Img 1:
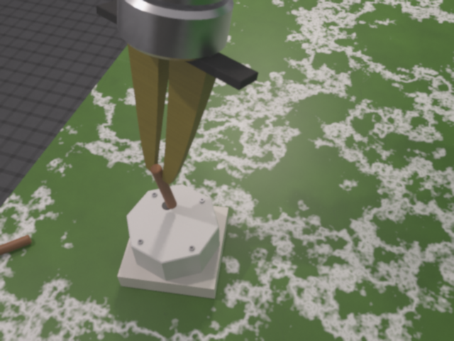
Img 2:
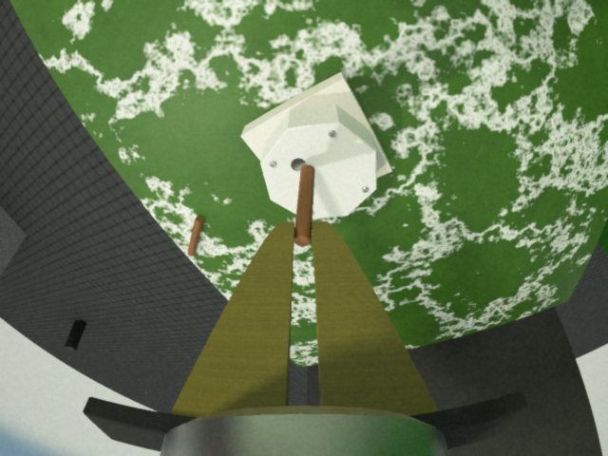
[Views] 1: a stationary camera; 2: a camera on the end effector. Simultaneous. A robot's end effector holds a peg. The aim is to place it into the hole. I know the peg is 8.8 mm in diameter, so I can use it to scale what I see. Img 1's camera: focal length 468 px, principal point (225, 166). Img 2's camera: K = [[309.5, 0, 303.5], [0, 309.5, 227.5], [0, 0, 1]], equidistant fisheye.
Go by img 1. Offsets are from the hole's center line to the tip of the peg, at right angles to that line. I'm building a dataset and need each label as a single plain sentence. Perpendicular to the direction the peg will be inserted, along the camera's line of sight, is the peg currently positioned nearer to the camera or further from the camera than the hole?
It is positioned nearer to the camera.
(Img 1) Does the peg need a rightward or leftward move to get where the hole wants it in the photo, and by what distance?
Leftward, 4.0 mm
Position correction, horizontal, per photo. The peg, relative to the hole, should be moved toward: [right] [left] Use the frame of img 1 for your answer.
Left
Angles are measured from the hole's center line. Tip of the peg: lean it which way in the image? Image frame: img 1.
Left
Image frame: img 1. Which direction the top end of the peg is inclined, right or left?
It is inclined to the left.
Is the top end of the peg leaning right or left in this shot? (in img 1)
Left.
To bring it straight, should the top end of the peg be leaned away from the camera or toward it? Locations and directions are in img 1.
Lean it 3.4 degrees away from the camera.
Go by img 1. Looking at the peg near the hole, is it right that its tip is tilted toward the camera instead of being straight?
No
